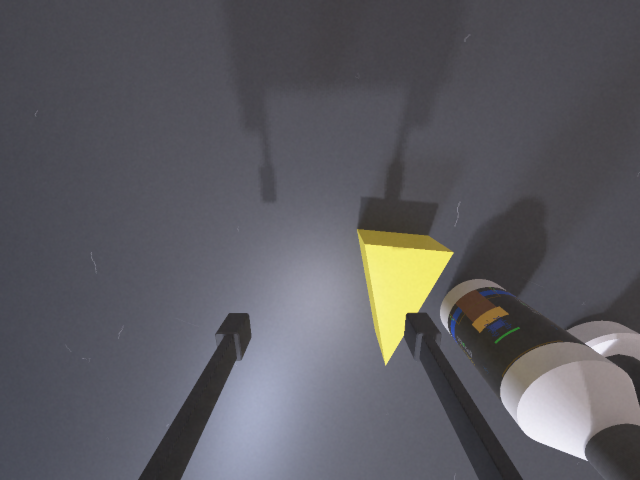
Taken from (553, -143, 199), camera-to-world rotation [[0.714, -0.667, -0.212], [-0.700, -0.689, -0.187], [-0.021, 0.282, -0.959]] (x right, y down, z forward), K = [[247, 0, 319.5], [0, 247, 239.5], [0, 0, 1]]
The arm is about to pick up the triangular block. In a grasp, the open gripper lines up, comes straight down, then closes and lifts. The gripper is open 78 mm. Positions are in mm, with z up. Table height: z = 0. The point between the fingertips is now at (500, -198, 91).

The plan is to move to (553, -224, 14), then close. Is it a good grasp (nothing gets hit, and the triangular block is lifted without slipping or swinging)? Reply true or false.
true

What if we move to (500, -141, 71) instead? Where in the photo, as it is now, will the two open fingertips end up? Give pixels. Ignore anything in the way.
(182, 238) and (325, 236)

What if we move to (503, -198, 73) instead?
(263, 303) and (398, 302)
